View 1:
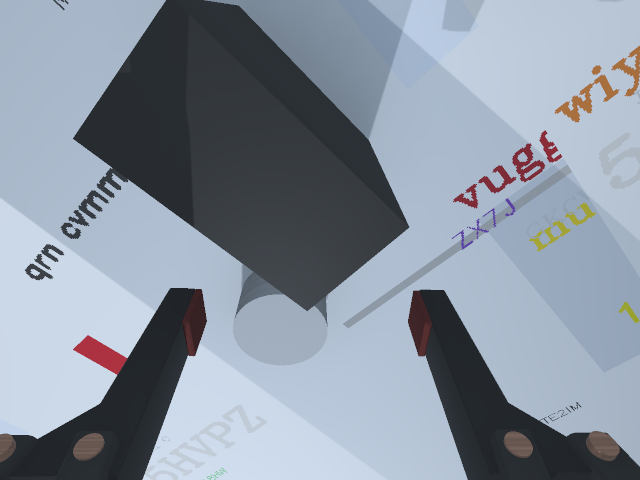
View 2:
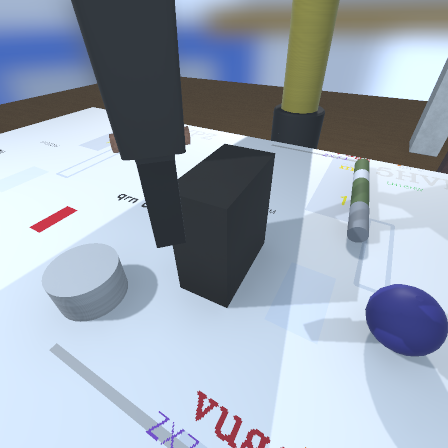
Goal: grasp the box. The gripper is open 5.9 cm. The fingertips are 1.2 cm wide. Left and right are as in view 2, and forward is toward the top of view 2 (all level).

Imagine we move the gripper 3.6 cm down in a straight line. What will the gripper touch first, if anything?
Nothing
